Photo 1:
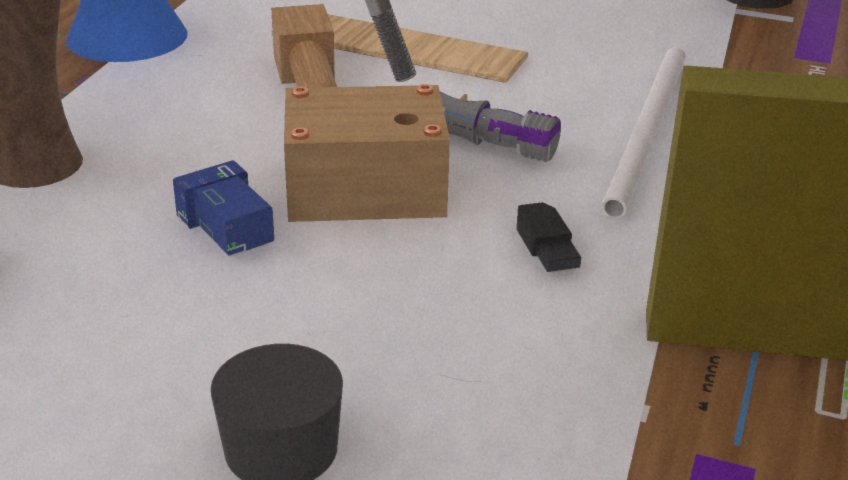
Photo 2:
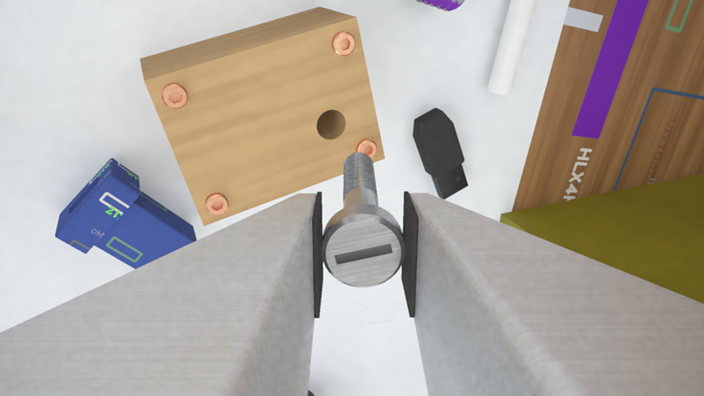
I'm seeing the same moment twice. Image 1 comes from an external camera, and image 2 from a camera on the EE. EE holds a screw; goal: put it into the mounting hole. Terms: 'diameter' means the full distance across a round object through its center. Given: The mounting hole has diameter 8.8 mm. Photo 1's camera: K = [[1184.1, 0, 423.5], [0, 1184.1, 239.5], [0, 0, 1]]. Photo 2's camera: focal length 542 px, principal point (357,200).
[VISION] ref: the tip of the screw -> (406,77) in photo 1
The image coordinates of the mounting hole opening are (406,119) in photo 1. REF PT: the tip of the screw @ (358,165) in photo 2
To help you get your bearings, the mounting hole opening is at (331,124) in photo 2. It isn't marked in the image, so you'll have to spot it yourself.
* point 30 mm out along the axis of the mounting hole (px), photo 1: (407,40)
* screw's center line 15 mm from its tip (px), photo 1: (391,37)
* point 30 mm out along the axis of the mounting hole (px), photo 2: (372,159)
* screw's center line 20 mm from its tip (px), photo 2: (360,195)
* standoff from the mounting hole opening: 19.2 mm
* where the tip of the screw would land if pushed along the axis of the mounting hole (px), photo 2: (333,143)
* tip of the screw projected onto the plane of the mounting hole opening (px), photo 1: (405,126)
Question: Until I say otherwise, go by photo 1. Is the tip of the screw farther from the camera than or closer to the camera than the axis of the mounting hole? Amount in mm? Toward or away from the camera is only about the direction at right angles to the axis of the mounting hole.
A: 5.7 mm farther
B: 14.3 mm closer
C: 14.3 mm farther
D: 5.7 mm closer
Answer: D
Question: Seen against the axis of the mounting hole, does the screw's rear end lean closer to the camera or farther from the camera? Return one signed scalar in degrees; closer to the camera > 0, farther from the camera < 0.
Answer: -5
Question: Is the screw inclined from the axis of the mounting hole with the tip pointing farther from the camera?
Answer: no
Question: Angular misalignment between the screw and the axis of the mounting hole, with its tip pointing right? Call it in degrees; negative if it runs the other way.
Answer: +20
